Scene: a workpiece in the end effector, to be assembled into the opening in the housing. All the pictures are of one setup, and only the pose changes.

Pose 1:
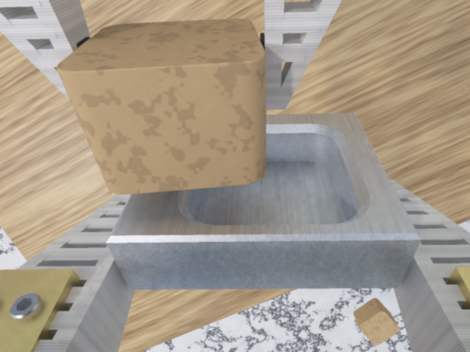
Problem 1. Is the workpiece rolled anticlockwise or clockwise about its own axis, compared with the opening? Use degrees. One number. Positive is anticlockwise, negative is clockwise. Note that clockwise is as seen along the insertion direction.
6.4
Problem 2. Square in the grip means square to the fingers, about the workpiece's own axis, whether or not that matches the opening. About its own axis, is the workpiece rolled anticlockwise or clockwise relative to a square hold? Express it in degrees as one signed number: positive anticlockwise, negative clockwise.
6.4
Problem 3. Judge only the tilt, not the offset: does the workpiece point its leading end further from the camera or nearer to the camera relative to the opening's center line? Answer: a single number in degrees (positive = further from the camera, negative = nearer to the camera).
0.0
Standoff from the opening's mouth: 5.2 mm

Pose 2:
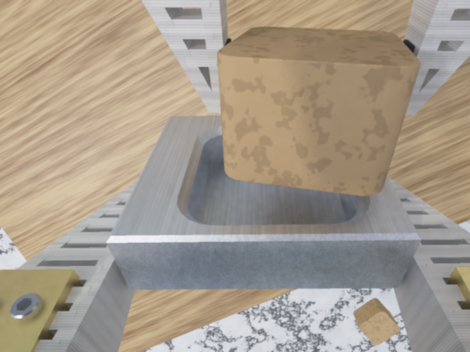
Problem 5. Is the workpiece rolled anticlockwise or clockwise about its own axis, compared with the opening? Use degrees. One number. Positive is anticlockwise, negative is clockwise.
-11.5
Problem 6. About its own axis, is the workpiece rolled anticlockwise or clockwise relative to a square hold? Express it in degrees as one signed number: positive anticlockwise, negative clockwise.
-10.1
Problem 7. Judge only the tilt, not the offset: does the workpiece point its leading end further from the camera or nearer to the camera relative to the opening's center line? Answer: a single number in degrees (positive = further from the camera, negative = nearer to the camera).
-3.9
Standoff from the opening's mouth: 3.8 mm

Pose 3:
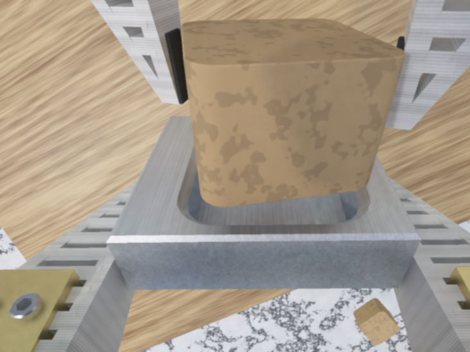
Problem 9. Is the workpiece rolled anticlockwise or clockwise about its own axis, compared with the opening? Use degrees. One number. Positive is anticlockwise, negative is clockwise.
12.4
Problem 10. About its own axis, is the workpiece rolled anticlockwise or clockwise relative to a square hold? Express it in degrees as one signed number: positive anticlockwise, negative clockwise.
30.9
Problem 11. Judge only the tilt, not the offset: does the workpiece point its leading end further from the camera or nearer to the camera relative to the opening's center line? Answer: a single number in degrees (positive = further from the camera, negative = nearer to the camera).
-1.9
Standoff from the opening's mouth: 6.5 mm

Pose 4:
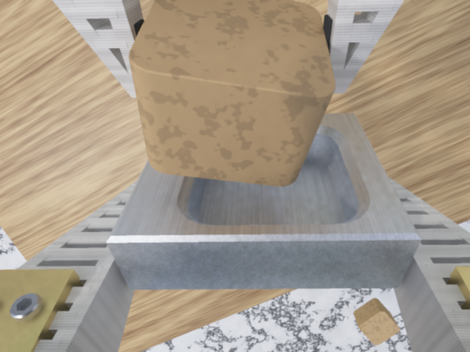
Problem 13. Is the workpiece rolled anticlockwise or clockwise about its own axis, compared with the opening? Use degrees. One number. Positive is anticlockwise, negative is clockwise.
0.3
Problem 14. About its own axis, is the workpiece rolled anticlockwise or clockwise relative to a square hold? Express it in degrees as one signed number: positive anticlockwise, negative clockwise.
-1.3
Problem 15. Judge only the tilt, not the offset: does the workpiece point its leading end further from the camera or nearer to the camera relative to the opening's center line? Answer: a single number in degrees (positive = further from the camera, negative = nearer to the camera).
14.7
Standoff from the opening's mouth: 8.1 mm

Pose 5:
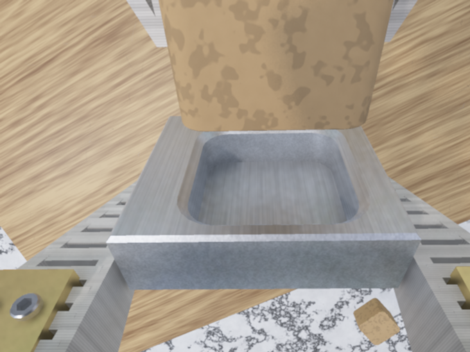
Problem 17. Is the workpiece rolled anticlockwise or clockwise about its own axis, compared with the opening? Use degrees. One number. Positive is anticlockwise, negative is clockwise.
0.0
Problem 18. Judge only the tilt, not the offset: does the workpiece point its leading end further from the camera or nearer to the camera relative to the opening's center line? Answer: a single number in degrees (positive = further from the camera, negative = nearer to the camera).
0.0
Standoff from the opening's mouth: 18.9 mm

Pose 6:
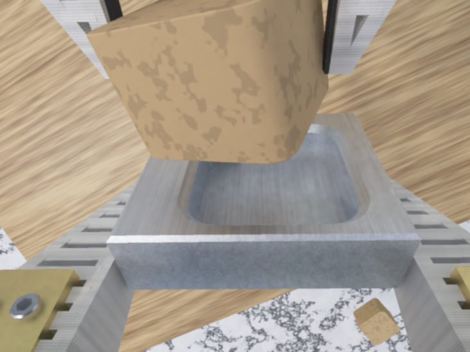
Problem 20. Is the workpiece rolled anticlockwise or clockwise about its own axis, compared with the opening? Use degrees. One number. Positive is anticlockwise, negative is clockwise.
-21.6
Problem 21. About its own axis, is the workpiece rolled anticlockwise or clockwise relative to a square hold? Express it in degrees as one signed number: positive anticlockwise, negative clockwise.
-21.6
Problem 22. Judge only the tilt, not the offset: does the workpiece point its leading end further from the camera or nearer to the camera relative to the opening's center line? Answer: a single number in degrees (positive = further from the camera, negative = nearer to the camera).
0.3
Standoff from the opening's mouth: 13.2 mm
